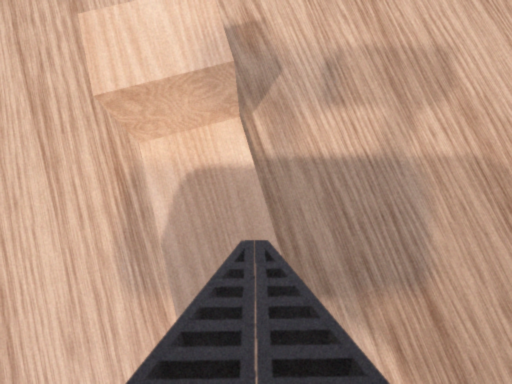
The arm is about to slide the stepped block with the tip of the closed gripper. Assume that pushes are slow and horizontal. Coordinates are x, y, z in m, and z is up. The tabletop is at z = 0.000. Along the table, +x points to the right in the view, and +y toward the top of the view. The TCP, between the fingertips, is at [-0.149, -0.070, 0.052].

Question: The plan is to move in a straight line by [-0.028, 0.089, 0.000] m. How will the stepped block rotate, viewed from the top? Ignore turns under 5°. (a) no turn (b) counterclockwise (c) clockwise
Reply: b

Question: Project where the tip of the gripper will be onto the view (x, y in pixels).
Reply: [183, 16]
